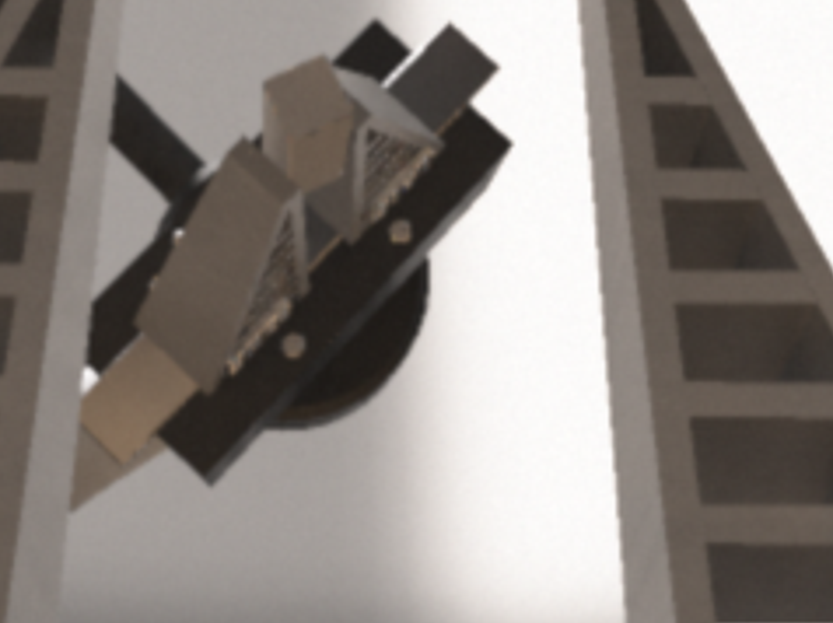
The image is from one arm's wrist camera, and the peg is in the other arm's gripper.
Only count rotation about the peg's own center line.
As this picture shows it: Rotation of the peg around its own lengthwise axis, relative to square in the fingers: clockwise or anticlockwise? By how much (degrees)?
clockwise, 21.0°
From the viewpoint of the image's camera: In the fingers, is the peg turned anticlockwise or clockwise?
clockwise
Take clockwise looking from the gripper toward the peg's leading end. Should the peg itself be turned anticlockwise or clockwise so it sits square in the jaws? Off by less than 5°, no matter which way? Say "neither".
clockwise
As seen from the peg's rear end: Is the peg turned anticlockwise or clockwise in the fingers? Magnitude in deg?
anticlockwise, 21.0°
